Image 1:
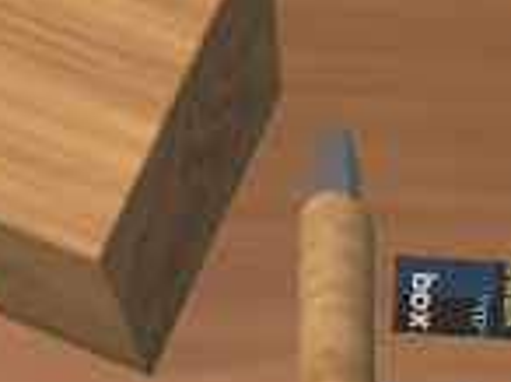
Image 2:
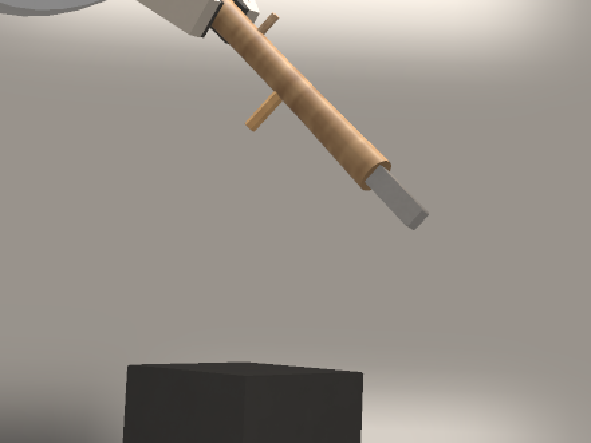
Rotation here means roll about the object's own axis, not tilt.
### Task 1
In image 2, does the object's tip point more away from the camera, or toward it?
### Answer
Toward
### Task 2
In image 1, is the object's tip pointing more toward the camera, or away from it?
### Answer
Away
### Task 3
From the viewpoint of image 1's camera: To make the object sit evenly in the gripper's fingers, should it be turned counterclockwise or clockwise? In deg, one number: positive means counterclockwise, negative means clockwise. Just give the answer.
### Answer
-17
